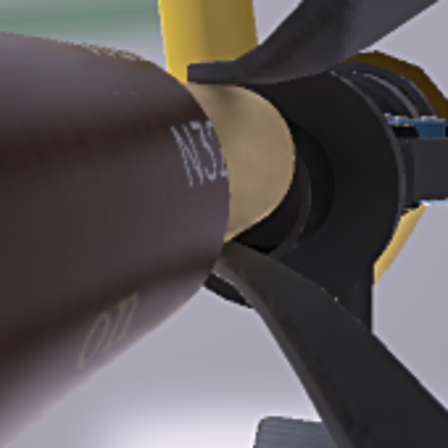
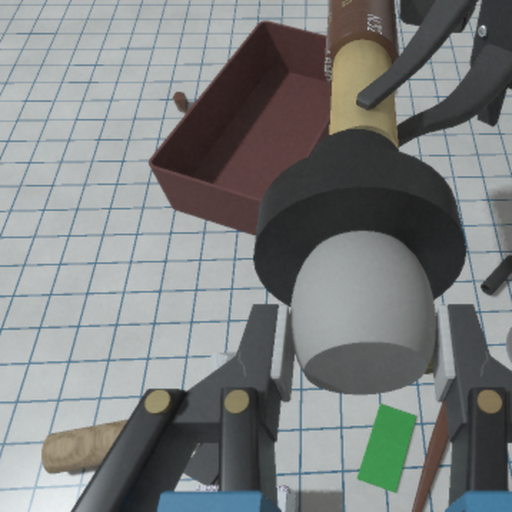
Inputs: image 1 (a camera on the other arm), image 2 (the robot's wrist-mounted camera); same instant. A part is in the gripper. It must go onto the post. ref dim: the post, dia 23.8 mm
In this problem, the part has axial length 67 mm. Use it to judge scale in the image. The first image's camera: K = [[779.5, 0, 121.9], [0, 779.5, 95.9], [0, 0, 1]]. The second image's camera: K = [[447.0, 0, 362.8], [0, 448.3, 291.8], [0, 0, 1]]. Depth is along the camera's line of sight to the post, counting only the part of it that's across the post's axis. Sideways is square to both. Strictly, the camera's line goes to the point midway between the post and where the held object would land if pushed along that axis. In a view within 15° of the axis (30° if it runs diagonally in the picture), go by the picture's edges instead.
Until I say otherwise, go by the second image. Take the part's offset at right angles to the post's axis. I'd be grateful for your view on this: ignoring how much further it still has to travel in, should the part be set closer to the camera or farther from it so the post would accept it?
farther

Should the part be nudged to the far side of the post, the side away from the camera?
Yes

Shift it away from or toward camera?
Away

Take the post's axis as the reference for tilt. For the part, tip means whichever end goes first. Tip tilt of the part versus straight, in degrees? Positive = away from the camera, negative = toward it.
+2°

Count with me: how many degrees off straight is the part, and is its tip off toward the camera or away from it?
2 degrees, away from the camera.

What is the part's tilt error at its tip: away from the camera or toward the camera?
The tip is off by 2° away from the camera.

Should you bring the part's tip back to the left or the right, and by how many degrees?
The right, 2°

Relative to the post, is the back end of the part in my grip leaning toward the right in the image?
Yes

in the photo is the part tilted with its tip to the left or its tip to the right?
left

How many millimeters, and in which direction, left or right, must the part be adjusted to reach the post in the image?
3 mm, right

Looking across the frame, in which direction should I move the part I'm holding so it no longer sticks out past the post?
To the right.

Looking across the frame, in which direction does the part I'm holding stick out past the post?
To the left.
